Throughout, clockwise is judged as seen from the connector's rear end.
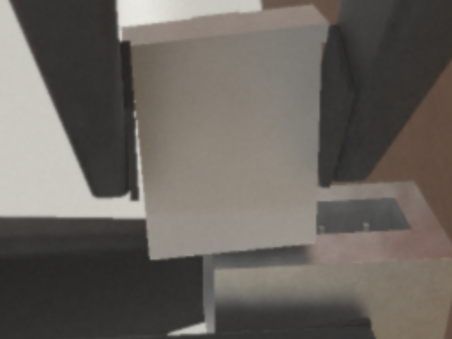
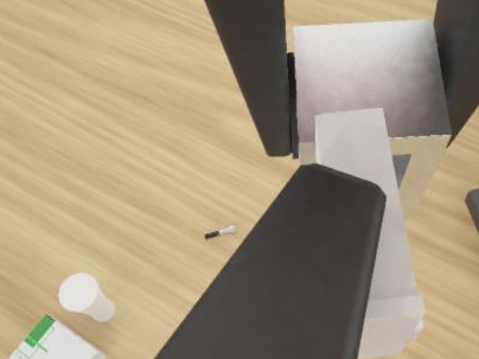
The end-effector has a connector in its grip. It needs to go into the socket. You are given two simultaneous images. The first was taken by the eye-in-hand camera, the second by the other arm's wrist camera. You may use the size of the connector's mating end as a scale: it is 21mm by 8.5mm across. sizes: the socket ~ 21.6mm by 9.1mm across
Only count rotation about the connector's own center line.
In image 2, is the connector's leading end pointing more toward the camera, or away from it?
Away
